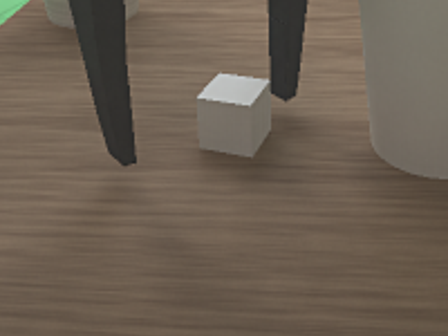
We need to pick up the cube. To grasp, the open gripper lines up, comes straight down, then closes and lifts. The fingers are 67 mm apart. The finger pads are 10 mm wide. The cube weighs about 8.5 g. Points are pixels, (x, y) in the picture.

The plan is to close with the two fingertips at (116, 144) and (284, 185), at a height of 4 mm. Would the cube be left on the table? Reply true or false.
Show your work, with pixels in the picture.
Way in: clear.
Between the pads: nothing. They close 10 mm to the side of it.
Answer: true
